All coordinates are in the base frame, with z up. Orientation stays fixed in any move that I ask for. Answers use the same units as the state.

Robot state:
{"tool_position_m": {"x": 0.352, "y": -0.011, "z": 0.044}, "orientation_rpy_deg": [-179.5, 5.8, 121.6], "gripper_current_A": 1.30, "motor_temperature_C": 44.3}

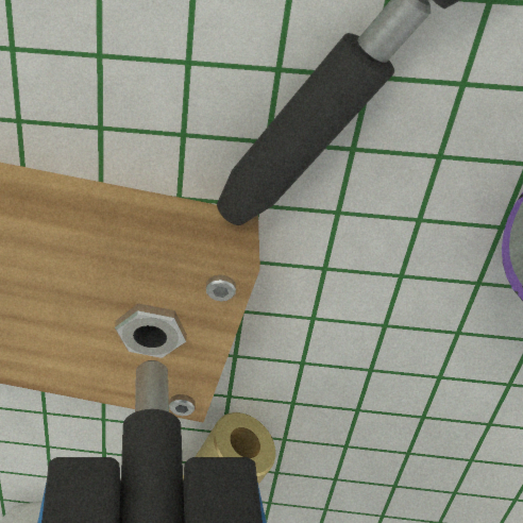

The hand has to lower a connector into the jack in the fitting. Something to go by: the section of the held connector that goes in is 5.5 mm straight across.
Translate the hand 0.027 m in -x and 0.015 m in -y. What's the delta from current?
{"x": -0.027, "y": -0.015, "z": 0.000}
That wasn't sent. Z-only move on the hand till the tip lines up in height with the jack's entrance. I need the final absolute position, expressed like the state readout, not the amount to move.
{"x": 0.352, "y": -0.011, "z": 0.036}
